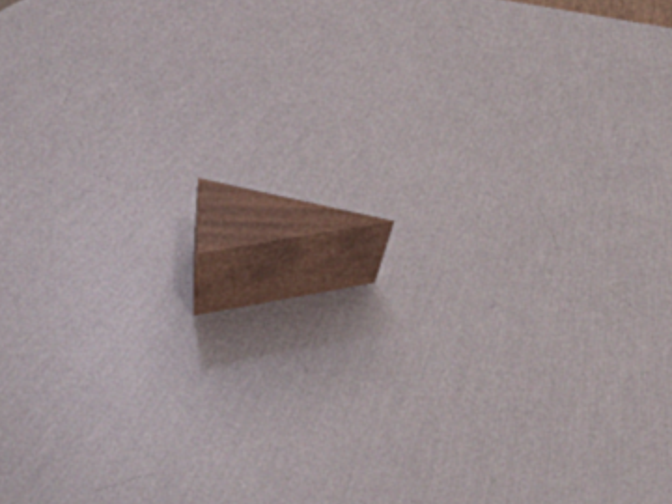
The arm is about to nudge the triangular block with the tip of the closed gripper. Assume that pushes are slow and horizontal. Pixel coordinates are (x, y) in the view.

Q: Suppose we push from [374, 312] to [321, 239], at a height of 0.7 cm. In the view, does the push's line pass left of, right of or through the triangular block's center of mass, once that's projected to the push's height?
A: Right of it

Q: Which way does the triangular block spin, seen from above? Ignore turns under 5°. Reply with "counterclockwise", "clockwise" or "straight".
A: counterclockwise
